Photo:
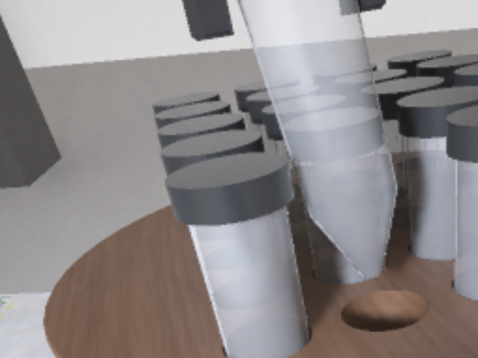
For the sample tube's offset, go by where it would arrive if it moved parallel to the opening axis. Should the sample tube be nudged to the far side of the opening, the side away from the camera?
No
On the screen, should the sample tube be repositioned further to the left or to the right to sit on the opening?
It should be repositioned further to the right.
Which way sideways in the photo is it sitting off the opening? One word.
left
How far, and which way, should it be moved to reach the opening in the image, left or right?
3.0 mm right
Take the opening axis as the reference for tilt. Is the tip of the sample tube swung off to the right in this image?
Yes.
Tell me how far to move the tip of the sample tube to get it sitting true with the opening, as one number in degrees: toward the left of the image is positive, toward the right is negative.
9°
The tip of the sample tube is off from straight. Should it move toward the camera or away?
toward
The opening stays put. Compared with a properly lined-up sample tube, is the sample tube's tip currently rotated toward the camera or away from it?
The tip is rotated 5° away from the camera.
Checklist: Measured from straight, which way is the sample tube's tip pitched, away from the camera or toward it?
The tip is pitched 5° away from the camera.
